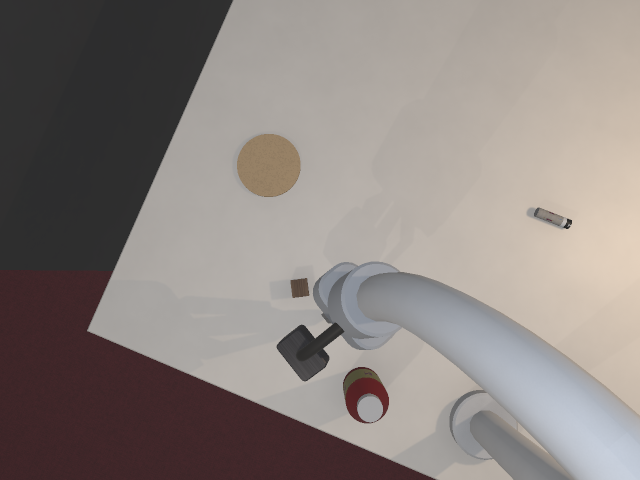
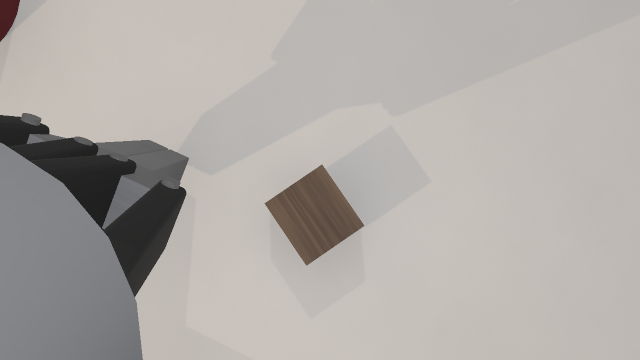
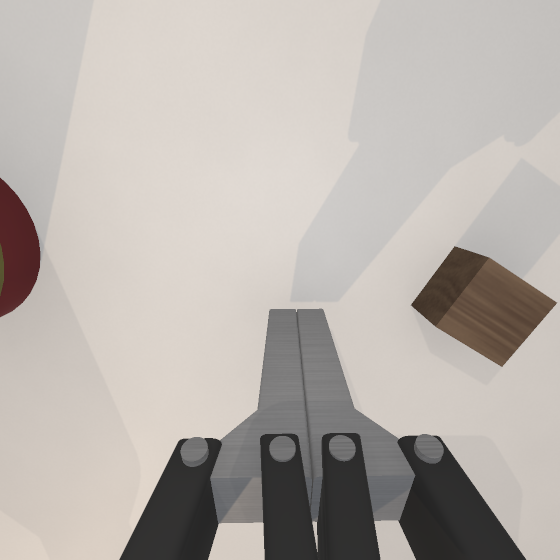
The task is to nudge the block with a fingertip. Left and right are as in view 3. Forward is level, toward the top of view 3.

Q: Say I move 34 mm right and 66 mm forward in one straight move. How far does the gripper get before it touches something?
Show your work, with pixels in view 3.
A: Path of the gripper's tip: [295, 329] to [432, 89]
Height above the table: 11 mm to 11 mm
Nothing is in the way.
Answer: All the way
